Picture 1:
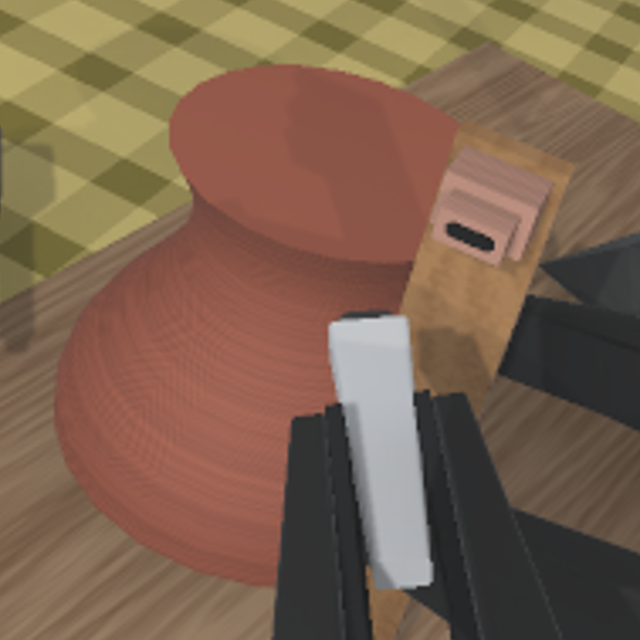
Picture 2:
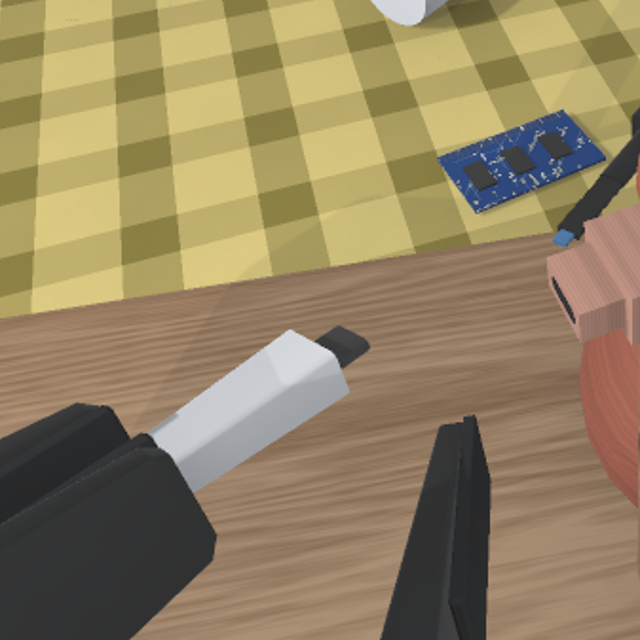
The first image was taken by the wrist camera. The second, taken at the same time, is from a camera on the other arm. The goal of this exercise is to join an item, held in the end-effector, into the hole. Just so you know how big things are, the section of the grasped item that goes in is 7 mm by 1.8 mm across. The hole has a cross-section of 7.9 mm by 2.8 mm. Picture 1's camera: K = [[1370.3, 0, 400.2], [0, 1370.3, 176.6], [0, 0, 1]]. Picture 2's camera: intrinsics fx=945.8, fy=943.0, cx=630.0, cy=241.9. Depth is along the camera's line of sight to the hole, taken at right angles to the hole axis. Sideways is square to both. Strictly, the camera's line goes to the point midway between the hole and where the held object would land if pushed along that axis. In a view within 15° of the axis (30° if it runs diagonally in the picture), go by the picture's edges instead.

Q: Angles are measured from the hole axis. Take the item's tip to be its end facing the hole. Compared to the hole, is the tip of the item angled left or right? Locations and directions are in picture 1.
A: Left.
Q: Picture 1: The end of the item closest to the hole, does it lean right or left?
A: It leans left.
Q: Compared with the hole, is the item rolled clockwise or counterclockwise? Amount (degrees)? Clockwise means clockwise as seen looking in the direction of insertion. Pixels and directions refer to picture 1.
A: 17 degrees counterclockwise
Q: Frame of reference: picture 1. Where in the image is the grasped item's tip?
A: (365, 316)
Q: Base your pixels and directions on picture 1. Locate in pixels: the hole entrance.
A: (469, 237)
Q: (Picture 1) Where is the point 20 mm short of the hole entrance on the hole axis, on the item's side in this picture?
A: (423, 308)
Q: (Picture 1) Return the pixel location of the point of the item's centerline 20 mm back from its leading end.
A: (379, 411)
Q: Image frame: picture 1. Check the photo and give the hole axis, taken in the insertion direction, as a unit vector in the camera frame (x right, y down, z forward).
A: [0.35, -0.44, 0.83]
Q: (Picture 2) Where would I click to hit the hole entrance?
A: (563, 299)
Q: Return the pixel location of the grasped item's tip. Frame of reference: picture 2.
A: (353, 337)
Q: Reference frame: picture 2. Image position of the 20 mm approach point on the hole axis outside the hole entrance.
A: (414, 353)
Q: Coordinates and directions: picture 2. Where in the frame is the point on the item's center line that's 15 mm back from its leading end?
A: (250, 407)
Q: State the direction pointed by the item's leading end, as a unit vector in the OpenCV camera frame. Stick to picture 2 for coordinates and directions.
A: [0.62, -0.49, 0.61]
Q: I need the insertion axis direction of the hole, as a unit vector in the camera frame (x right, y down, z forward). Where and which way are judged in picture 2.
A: [0.90, -0.32, 0.29]
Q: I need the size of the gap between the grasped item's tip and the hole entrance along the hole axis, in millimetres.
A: 26.1
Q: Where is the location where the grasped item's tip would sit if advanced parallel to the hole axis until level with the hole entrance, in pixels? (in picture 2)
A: (546, 270)
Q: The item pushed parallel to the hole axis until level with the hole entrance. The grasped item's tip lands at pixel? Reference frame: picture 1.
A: (431, 222)
